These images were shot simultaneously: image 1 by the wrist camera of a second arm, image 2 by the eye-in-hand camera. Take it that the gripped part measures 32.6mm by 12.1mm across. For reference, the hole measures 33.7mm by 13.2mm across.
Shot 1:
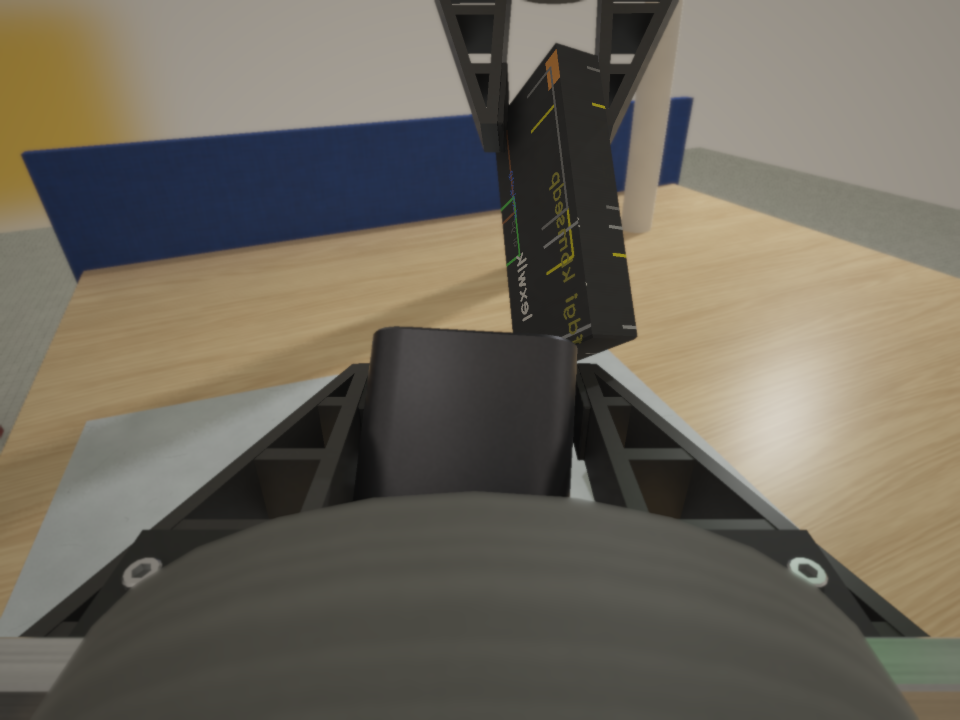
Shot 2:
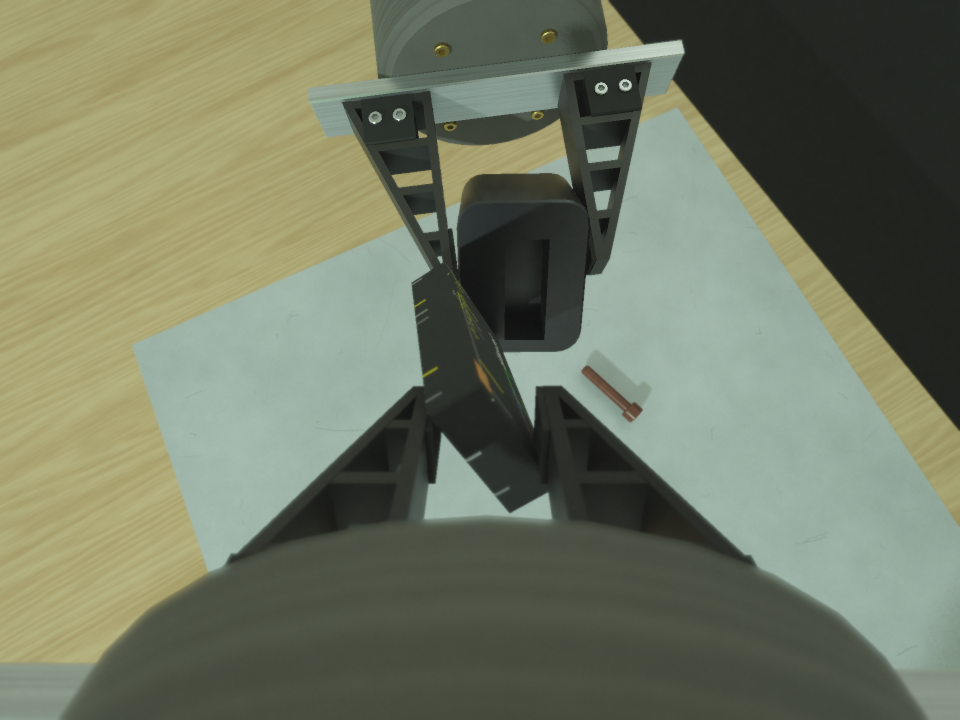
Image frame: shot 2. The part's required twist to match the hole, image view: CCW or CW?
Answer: CW

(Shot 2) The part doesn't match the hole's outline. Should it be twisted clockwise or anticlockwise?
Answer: clockwise

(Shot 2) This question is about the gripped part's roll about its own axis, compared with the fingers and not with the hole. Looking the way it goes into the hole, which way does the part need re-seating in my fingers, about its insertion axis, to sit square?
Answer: Clockwise

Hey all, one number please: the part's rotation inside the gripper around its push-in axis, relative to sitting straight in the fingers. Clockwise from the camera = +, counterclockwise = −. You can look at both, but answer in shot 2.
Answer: -30°

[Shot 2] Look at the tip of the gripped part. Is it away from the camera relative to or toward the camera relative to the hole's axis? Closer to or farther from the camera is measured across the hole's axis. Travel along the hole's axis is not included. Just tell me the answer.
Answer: away

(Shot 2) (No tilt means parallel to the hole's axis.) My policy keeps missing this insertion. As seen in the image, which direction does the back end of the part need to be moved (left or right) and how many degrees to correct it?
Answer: Left, 9 degrees

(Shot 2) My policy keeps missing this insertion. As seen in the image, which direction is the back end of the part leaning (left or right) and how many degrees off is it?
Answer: Right, 9 degrees

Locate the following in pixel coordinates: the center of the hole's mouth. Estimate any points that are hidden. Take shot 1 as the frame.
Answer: [476, 360]

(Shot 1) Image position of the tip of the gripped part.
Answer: [571, 355]

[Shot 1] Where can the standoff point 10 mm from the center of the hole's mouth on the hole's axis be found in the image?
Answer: [480, 319]

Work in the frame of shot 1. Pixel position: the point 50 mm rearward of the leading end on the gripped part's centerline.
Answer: [549, 166]

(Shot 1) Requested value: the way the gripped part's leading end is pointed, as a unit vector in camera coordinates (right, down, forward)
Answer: [0.08, 0.98, -0.20]

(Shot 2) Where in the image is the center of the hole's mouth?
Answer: [525, 292]

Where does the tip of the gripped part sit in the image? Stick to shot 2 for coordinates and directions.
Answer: [456, 312]

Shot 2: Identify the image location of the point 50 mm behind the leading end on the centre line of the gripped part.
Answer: [480, 397]

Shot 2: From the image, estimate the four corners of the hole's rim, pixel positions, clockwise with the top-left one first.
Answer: [505, 240], [549, 239], [544, 339], [504, 340]

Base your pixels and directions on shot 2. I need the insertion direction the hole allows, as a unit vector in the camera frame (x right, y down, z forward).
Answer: [0.02, -0.49, 0.87]

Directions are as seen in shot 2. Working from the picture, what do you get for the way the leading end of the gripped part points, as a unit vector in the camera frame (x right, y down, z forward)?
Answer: [-0.14, -0.48, 0.86]

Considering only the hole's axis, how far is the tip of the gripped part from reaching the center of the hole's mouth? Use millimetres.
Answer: 4 mm

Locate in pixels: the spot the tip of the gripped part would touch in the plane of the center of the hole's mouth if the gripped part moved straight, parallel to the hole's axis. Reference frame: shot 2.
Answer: [457, 307]

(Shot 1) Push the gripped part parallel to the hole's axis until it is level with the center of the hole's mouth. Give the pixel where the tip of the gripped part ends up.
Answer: [570, 370]
